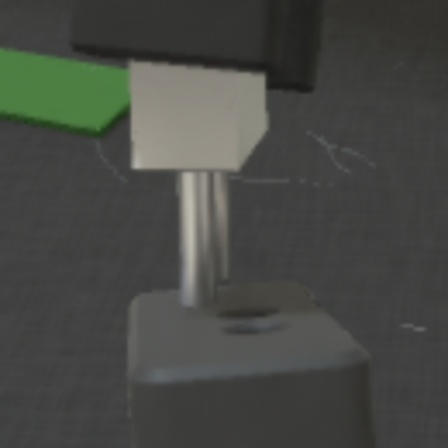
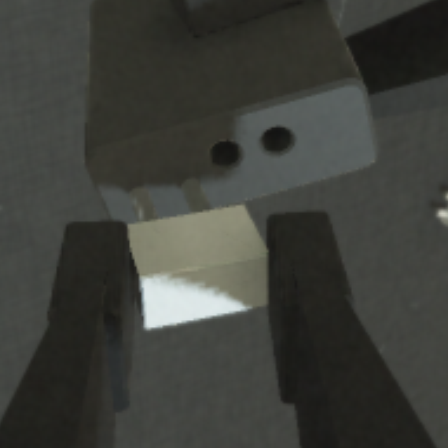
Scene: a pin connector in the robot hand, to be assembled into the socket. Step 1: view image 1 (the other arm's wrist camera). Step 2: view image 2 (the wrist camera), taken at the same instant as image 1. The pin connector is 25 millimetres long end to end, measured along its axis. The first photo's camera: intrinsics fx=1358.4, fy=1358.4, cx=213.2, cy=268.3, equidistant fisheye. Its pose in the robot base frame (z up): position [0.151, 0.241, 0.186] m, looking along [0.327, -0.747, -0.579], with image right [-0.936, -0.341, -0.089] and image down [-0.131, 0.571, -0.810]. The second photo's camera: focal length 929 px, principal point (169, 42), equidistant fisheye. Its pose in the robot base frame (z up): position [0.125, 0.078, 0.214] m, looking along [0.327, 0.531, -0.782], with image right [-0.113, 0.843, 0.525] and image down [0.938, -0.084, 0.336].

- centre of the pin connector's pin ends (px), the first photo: (207, 288)
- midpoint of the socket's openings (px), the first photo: (251, 320)
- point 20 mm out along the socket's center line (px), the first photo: (232, 75)
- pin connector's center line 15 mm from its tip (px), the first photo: (203, 128)
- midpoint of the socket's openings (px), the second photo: (251, 148)
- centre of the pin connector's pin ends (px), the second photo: (165, 191)
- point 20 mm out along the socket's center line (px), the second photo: (270, 236)
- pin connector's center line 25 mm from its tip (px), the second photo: (206, 292)
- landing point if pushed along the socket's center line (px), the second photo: (164, 187)
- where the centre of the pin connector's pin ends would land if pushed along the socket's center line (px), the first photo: (208, 300)
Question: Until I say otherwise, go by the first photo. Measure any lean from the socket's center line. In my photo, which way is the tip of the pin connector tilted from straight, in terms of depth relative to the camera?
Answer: Away from the camera
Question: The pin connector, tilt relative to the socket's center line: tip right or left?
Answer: left
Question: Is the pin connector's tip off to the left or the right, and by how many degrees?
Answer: The left, 3°
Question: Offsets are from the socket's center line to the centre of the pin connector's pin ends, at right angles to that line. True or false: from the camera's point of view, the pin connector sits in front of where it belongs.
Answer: False
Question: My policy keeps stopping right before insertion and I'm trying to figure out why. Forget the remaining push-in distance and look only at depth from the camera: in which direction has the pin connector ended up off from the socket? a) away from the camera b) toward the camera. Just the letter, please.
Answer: a
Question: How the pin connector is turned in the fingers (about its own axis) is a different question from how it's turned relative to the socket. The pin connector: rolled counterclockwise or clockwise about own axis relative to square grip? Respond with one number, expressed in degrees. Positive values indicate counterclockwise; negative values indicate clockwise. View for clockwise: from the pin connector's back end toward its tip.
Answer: 0
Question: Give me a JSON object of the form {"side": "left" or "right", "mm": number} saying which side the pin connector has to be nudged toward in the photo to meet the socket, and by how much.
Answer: {"side": "right", "mm": 3.6}
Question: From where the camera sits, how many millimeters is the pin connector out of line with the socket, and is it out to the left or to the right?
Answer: 3.6 mm, to the left
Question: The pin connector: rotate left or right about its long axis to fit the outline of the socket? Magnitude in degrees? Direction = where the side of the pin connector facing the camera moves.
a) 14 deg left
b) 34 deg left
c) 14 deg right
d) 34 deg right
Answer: c
